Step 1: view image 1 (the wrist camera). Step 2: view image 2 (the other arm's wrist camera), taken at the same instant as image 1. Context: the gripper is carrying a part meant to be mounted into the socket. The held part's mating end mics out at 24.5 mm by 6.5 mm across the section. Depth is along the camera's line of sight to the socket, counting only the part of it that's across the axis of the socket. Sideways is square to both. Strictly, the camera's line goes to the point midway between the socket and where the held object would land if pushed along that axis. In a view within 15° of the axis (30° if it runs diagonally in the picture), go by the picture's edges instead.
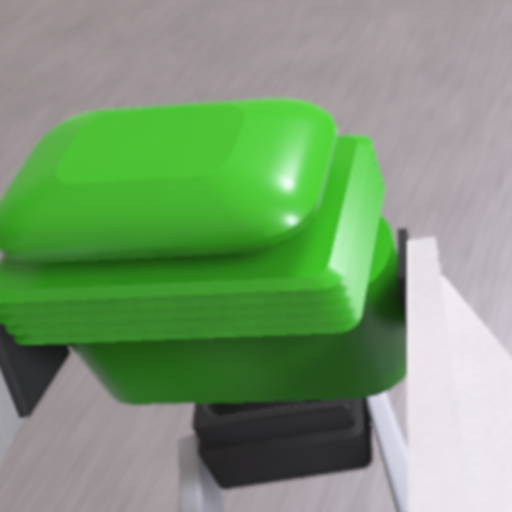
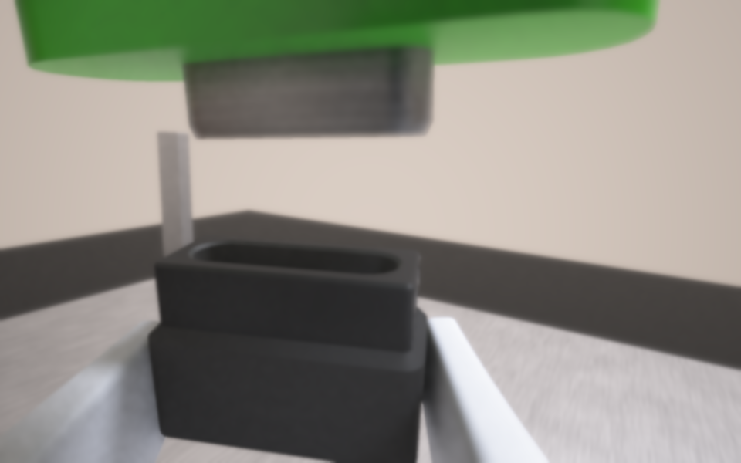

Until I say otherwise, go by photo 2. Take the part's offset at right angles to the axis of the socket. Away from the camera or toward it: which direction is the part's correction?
Away from the camera.
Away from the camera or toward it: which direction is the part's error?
Toward the camera.
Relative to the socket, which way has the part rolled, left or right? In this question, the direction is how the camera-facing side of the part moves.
left
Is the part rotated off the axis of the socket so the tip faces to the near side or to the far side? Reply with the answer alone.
near side
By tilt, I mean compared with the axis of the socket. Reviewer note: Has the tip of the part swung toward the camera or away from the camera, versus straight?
The tip has swung 3° toward the camera.
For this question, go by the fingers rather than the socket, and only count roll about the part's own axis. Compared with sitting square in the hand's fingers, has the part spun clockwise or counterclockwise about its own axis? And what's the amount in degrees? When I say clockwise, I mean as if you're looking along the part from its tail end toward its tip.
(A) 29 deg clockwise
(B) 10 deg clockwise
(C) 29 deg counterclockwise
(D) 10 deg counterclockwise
B
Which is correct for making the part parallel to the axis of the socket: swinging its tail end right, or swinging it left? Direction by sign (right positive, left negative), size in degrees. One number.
2
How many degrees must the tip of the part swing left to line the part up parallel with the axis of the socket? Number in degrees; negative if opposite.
2
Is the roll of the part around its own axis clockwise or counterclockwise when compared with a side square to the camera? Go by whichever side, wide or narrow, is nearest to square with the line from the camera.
clockwise
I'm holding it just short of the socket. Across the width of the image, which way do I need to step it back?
To the left.
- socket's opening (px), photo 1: (270, 390)
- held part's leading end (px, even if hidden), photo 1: (270, 378)
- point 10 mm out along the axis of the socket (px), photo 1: (258, 362)
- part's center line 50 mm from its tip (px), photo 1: (164, 168)
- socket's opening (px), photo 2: (294, 255)
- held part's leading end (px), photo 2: (304, 137)
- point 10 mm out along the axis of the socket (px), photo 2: (292, 174)
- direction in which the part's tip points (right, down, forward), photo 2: [0.02, 0.97, 0.23]
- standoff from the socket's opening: 14.8 mm
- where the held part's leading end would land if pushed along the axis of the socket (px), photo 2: (306, 281)
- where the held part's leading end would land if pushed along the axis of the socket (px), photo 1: (289, 421)
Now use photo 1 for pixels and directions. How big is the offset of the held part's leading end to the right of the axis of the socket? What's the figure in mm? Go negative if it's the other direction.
0.9
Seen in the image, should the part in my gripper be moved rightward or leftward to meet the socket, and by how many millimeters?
Leftward, 0.9 mm
